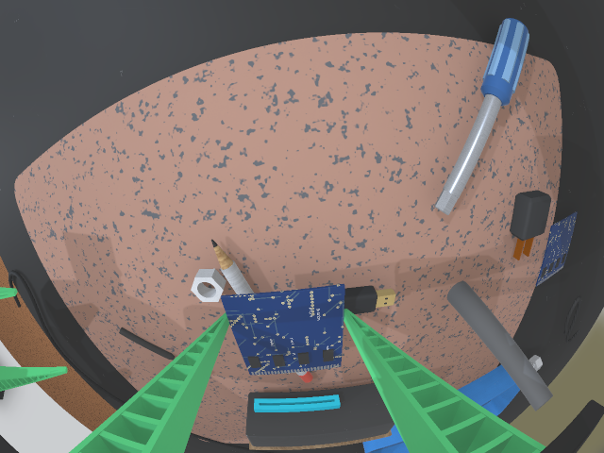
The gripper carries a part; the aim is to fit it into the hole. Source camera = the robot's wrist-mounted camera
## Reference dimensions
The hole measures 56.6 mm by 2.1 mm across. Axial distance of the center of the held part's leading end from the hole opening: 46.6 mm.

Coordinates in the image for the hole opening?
[296, 403]

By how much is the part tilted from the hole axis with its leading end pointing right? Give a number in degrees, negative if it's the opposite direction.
+4.1

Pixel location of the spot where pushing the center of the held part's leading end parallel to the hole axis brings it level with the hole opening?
[296, 403]

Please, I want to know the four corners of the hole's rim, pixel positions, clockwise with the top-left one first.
[259, 402], [333, 399], [334, 401], [259, 405]

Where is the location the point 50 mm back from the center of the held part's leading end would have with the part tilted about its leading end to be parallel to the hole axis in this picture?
[293, 315]

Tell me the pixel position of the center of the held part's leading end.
[295, 371]

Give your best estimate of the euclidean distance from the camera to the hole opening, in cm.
20.0 cm

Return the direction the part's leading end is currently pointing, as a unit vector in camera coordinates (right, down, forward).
[0.07, 0.91, 0.41]

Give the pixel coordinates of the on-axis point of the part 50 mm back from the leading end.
[285, 316]

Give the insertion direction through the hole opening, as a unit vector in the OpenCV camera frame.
[0.00, 0.92, 0.39]

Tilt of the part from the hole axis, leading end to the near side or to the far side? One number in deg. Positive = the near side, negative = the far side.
-1.0
